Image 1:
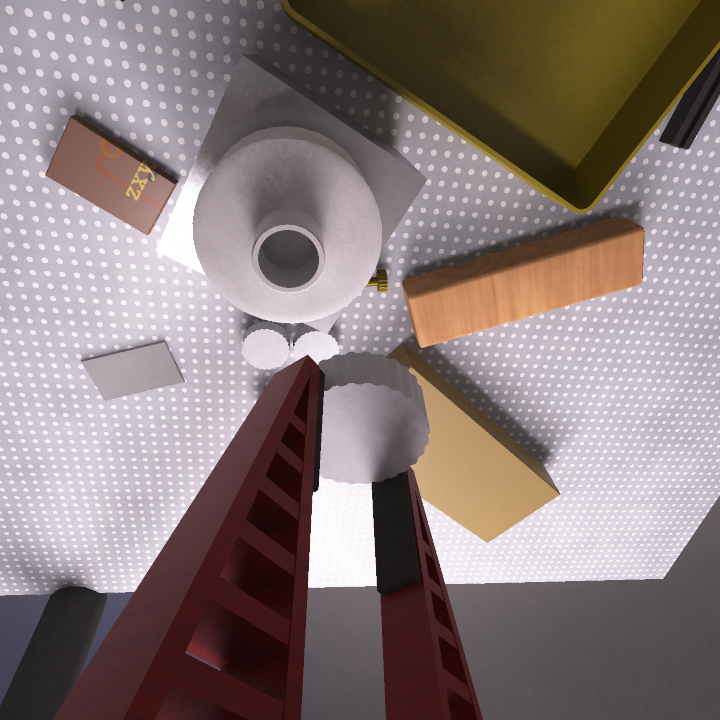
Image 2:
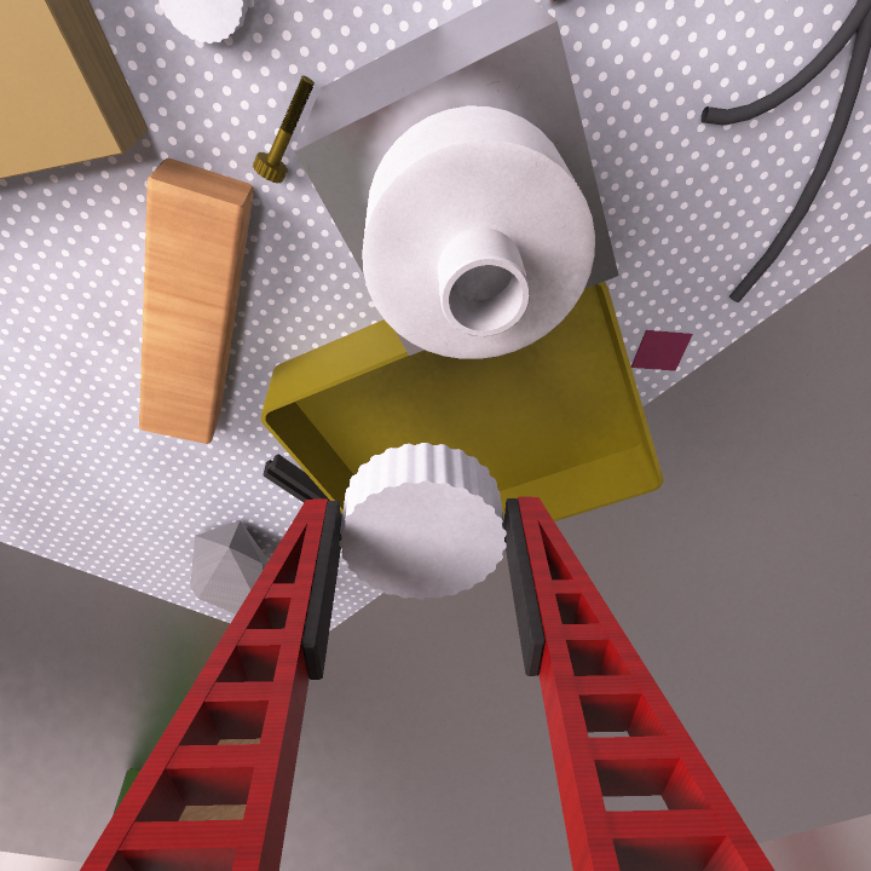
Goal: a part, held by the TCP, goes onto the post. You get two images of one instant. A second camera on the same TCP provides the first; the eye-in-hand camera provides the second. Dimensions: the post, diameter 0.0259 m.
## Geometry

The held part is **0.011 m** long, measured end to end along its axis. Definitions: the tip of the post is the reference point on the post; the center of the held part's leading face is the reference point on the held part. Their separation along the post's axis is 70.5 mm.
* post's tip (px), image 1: [288, 259]
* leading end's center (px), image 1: [358, 404]
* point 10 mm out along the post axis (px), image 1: [288, 270]
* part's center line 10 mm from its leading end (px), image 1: [359, 433]
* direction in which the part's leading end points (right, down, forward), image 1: [-0.02, -0.59, 0.81]
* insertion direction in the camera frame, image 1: [-0.11, -0.52, 0.85]
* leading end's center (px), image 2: [422, 504]
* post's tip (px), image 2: [485, 299]
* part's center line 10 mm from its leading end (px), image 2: [423, 539]
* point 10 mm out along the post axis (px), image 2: [489, 317]
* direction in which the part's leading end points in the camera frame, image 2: [-0.02, -0.59, 0.81]
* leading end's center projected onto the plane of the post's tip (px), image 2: [417, 322]
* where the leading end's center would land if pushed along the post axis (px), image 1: [338, 289]
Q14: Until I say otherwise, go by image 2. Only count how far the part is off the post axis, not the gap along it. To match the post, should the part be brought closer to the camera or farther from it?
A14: Closer
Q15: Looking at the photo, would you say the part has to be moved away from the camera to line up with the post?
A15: No
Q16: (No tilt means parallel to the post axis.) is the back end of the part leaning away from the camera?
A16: no
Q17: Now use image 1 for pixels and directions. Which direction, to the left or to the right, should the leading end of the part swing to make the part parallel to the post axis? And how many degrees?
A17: left, 5°
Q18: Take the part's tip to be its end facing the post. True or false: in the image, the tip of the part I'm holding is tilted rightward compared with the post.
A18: True
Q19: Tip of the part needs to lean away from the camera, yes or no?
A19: Yes
